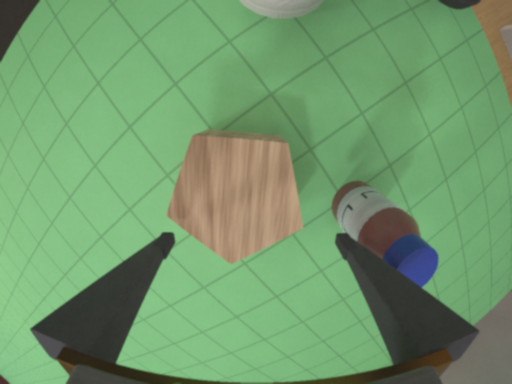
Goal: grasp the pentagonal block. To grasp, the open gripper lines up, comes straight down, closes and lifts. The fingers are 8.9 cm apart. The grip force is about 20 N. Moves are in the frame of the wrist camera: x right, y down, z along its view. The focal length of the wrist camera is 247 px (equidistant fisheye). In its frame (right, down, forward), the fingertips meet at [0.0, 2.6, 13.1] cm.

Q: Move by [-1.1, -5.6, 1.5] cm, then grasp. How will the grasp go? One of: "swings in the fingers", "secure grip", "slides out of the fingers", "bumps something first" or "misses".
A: secure grip
